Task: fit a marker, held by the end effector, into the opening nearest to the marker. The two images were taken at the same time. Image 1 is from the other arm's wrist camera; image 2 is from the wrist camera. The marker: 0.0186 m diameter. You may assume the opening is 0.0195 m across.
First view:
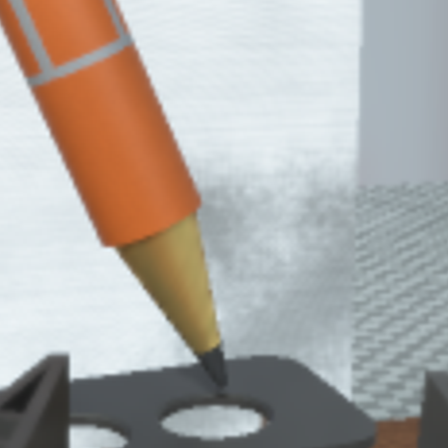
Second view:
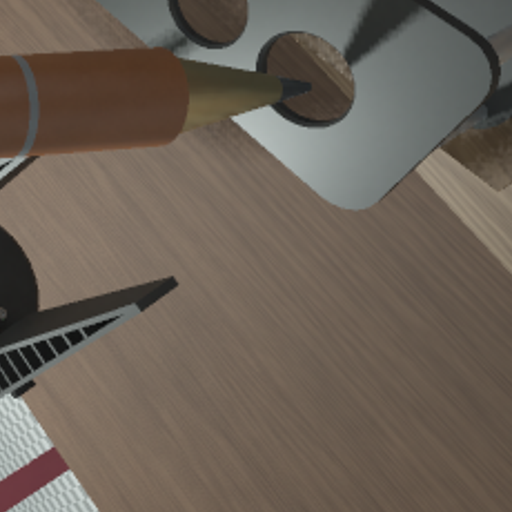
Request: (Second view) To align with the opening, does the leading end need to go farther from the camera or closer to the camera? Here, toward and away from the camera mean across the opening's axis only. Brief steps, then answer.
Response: The second view: leading end at (308, 87), opening at (302, 80)
The first view: leading end at (223, 385), opening at (214, 414)
Let g be the gap along the axis, d the offset away from the second view's camera, and s the offset downward in the second view
s ≈ 1.6 mm
In the second view it looks -0.1 mm out along the axis: 0.69 g + 0.72 d = -0.1
In the first view it looks 5.1 mm out along the axis: 0.93 g - 0.38 d - 0.01 s = 5.1
Solving: g = 3.9 mm, d = -3.9 mm
Answer: farther
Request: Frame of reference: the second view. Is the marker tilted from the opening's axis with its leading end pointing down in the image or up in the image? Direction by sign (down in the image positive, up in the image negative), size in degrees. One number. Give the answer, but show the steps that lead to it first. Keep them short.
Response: Leading end at (308, 87)
50 mm back along its center line: (67, 102)
If it were straight, that would be at (109, 197)
The difference has a component of 103.7 px up in the image
At about 5.59 px/mm, that's 103.7 / 5.59 = 18.6 mm
Its back end leans asin(18.6 / 50) = 22° that way, so its leading end points down in the image
Answer: 22
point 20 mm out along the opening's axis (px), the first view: (213, 305)
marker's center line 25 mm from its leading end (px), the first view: (167, 259)
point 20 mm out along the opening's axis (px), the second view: (229, 120)
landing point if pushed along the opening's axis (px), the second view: (322, 79)
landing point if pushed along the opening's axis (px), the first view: (224, 406)
